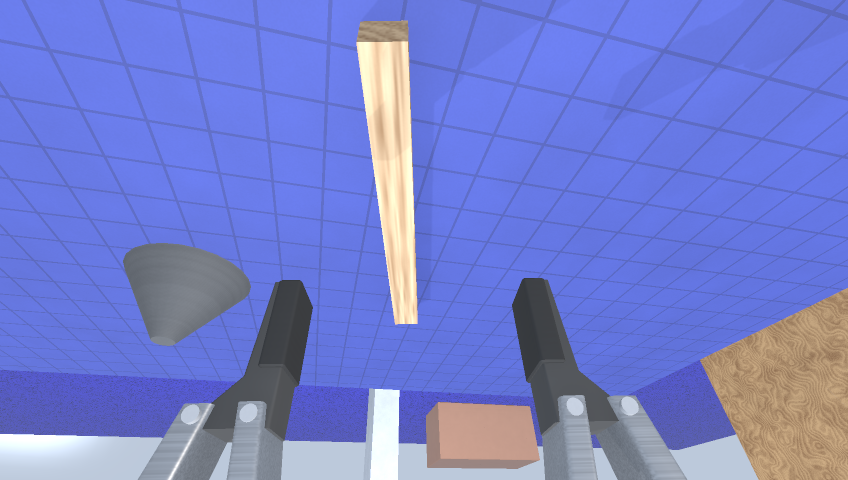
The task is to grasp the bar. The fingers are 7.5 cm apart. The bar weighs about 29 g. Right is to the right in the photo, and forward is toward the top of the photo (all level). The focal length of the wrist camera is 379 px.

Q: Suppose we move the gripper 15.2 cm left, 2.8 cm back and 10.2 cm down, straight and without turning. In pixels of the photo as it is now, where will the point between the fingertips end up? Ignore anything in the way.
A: [151, 171]

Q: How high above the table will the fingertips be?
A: -3.5 cm

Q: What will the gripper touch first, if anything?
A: The table
